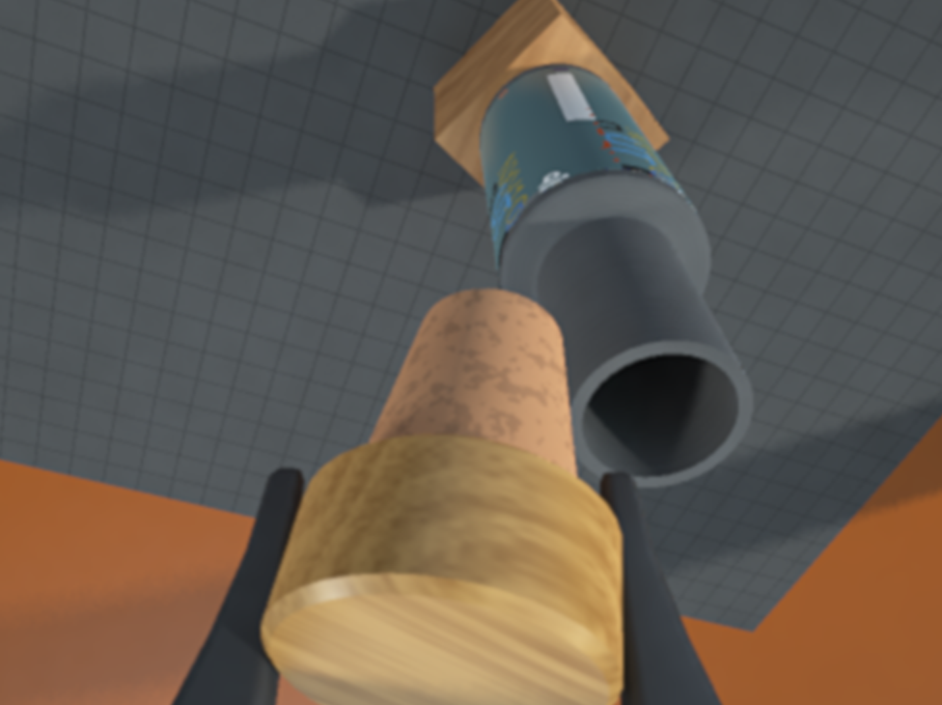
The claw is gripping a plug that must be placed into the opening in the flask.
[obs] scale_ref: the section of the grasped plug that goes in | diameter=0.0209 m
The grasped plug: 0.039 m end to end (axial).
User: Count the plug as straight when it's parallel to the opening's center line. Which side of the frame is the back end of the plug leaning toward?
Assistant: Left
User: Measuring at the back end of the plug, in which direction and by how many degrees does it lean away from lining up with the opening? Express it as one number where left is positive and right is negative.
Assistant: +13°
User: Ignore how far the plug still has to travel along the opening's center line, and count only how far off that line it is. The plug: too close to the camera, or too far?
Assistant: Too close
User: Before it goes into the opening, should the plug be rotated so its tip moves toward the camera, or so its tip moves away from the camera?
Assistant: It should be rotated so its tip moves away from the camera.
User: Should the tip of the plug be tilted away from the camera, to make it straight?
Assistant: Yes
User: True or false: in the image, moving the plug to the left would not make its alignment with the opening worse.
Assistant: False
